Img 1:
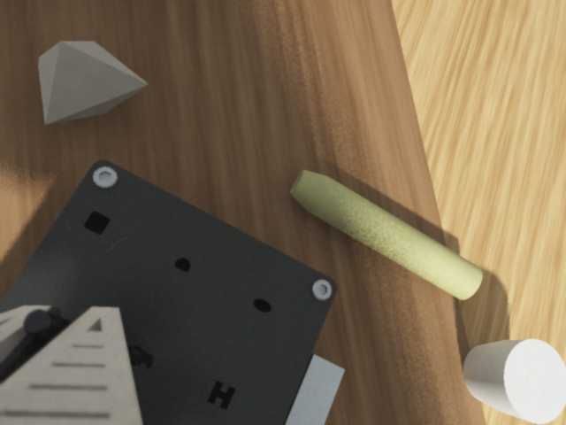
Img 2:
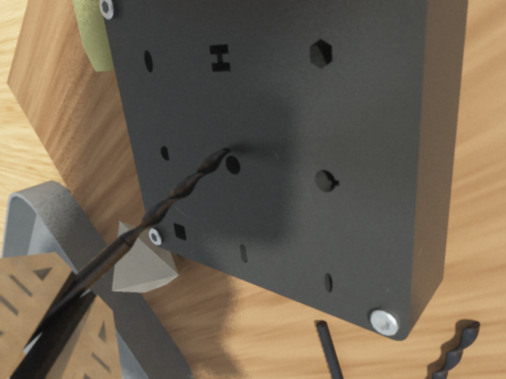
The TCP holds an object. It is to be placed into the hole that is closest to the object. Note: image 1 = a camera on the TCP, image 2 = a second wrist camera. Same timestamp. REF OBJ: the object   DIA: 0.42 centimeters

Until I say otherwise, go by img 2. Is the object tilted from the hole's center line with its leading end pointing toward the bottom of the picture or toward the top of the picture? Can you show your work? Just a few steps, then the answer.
Leading end at (226, 150)
50 mm back along its center line: (77, 286)
If it were straight, that would be at (45, 223)
The difference has a component of 72.7 px toward the bottom of the picture
At about 5.02 px/mm, that's 72.7 / 5.02 = 14.5 mm
Its back end leans asin(14.5 / 50) = 17° that way, so its leading end points toward the top of the picture
So: up
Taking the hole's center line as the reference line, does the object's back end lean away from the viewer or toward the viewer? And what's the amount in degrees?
10° away
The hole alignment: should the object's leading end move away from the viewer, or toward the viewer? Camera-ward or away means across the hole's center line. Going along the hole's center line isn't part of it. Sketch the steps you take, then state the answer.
Leading end at (226, 150), hole at (232, 165)
Gap along the axis ≈ 1.6 mm
Pushed straight in, it lands at (230, 148)
Its miss has a component of 3.7 px toward the viewer
Scale that way ≈ 2.46 px/mm
Offset = 3.7 / 2.46 = 1.5 mm
So: away
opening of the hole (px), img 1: (134, 355)
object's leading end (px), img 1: (149, 361)
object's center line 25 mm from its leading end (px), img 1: (121, 351)
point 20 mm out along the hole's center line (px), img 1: (133, 361)
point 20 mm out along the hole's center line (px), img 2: (178, 189)
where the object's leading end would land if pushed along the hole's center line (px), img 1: (149, 361)
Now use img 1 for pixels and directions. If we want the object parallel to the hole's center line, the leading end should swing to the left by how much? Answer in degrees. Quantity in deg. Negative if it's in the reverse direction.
17
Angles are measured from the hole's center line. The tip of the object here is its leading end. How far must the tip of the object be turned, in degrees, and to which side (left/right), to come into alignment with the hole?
17 degrees, left
